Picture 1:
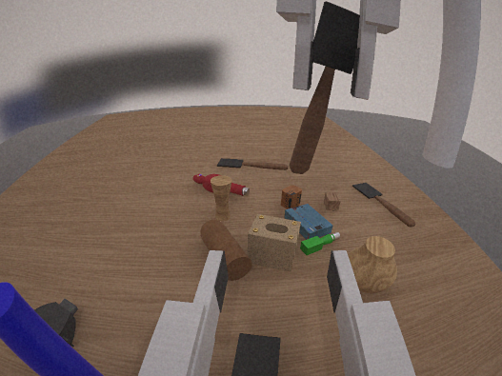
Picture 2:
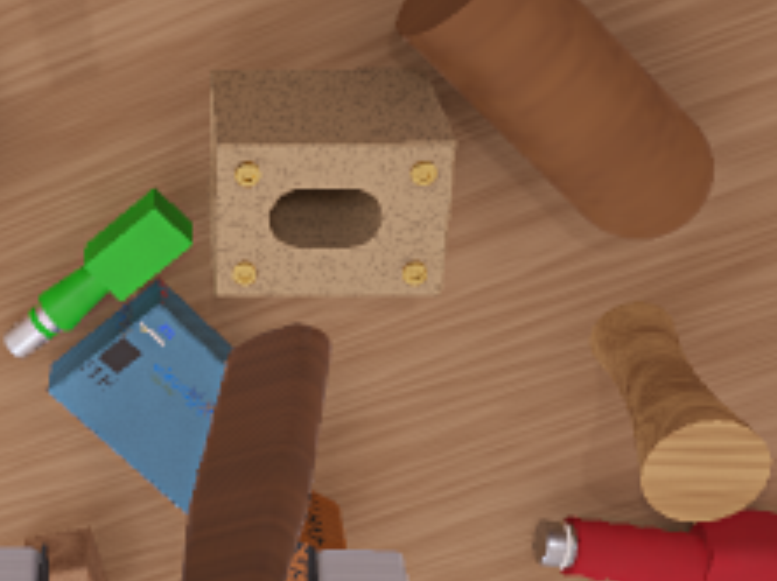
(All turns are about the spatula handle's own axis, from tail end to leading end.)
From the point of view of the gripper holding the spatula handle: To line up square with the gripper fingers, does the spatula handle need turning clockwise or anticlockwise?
Clockwise
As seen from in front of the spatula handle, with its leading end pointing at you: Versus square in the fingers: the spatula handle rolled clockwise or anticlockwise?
Clockwise
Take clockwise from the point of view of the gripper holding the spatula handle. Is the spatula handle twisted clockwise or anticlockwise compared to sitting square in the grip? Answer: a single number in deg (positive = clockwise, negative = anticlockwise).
-26
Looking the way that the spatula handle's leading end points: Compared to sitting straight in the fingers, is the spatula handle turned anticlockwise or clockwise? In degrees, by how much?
Anticlockwise, 26°
